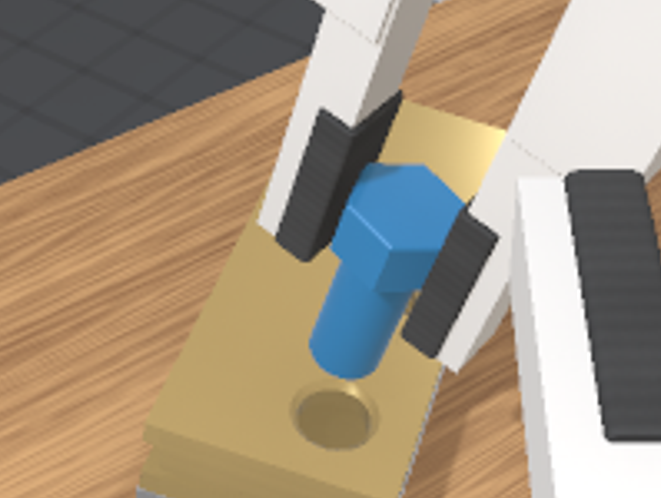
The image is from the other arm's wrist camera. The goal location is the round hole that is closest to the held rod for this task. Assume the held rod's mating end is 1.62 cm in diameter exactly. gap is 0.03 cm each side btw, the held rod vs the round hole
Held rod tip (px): [345, 348]
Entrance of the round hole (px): [335, 413]
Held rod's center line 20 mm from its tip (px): [369, 293]
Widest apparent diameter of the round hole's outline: 75 px
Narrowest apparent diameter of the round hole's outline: 58 px
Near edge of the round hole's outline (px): [328, 442]
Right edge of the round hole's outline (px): [371, 421]
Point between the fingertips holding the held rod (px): [375, 277]
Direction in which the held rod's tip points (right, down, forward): [-0.27, 0.61, 0.74]
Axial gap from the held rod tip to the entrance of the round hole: 17.9 mm
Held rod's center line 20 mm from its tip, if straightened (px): [359, 285]
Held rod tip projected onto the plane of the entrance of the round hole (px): [334, 400]
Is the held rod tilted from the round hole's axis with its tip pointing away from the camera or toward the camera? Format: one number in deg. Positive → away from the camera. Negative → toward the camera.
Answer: 3
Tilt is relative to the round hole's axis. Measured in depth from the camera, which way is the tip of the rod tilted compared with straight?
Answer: Away from the camera
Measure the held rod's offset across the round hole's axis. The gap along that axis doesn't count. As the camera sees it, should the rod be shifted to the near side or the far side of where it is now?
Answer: the near side
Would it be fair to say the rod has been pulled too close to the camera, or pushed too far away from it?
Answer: pushed
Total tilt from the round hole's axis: 8°
